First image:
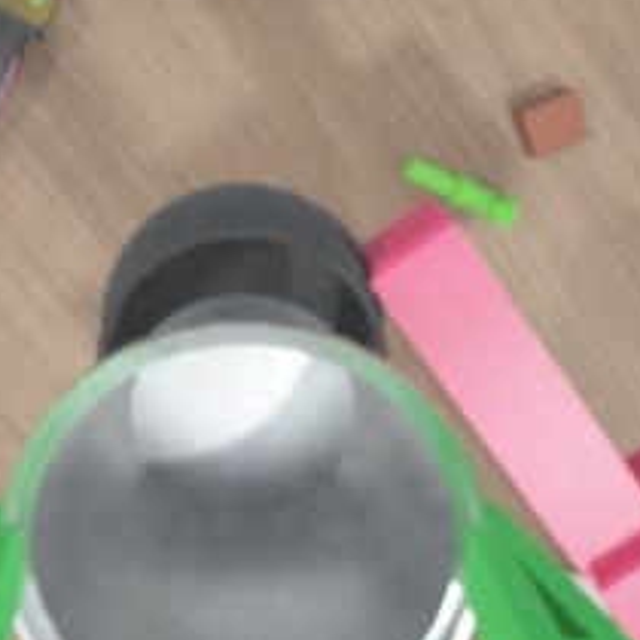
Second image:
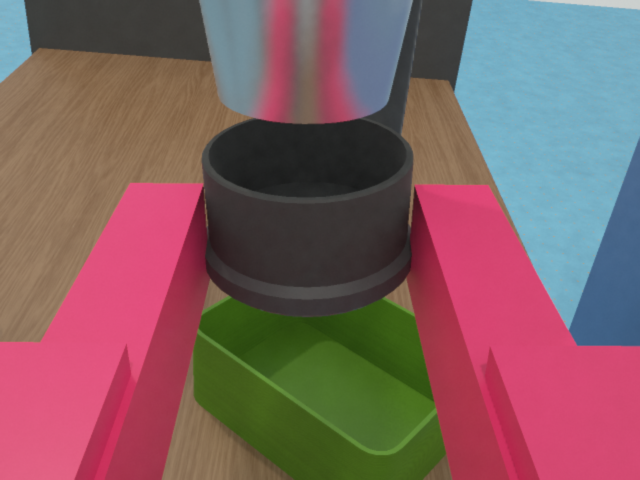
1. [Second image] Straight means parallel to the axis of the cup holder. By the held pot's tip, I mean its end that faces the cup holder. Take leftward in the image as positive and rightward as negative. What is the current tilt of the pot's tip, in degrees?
2°
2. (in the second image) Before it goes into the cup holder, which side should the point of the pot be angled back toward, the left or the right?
It should be angled back toward the right.
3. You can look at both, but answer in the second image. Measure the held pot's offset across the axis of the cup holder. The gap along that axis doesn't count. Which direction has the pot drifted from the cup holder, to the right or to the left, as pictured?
It has drifted to the left.
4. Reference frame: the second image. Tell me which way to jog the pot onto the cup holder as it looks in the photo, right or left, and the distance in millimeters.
Right, 0.6 millimeters
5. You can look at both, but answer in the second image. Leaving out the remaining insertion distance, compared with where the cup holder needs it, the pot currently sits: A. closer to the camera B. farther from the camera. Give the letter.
A
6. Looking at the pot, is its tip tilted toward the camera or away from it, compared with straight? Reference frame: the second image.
toward
